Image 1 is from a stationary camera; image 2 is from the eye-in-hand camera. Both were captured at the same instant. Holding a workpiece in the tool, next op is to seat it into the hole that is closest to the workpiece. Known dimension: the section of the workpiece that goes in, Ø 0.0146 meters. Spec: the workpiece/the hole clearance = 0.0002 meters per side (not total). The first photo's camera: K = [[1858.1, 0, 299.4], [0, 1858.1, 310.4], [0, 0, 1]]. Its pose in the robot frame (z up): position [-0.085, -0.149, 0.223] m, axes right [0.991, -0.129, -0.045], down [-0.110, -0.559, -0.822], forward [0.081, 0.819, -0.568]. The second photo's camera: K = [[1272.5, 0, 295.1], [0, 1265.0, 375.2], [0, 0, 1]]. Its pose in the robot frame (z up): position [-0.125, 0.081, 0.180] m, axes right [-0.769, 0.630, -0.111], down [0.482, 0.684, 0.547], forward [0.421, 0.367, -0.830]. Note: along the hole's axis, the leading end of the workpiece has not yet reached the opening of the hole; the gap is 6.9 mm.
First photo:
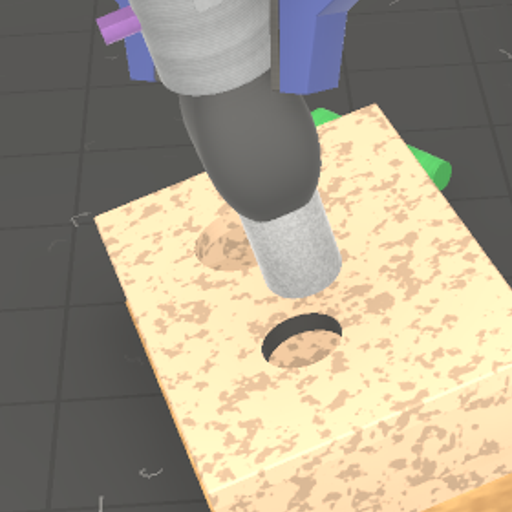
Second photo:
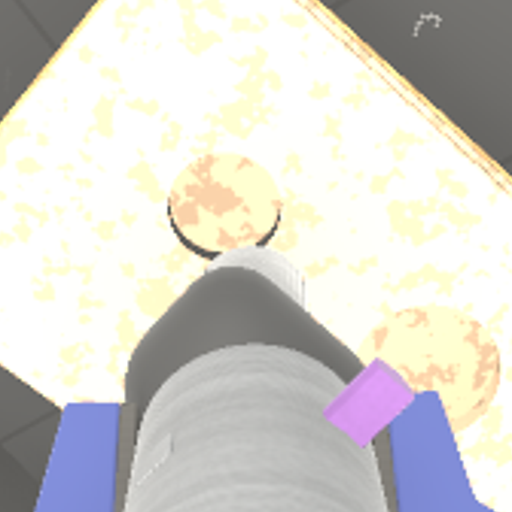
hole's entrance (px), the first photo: (301, 340)
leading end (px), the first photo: (304, 272)
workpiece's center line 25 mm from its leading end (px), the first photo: (264, 165)
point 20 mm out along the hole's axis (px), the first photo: (271, 254)
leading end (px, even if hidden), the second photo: (251, 298)
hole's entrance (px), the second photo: (224, 208)
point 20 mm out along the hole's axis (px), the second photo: (222, 255)
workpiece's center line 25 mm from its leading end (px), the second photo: (252, 365)
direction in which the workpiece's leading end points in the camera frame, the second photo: [-0.04, -0.36, 0.93]
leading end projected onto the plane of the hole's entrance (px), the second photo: (250, 280)
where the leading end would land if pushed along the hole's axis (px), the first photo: (314, 301)

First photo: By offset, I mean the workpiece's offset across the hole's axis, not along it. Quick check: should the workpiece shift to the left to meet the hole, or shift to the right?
It should shift to the left.

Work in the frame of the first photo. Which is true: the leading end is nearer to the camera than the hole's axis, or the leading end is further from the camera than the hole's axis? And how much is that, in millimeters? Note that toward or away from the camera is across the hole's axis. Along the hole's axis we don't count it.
further, 9.8 mm

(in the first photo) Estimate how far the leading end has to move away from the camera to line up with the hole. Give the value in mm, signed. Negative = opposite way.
-9.8

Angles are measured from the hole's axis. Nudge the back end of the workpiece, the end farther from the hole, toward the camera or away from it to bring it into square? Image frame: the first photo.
Away from it

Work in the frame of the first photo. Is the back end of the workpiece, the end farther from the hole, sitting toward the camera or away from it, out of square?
Toward the camera

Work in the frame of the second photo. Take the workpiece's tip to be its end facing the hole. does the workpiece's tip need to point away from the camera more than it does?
no

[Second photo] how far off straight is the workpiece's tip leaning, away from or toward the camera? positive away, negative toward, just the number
+2°
